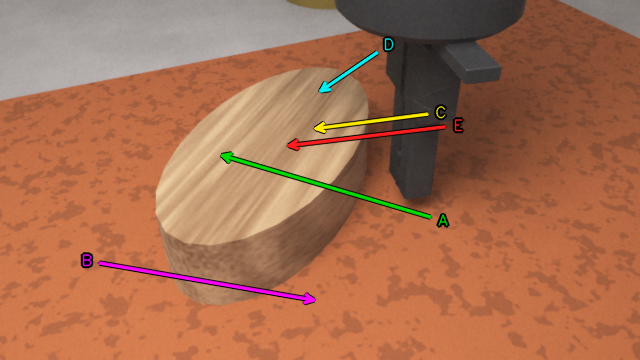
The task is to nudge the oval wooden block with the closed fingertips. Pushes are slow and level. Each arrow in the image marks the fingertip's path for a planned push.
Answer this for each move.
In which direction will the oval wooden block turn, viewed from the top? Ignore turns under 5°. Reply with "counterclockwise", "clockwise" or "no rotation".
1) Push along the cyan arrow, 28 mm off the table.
no rotation
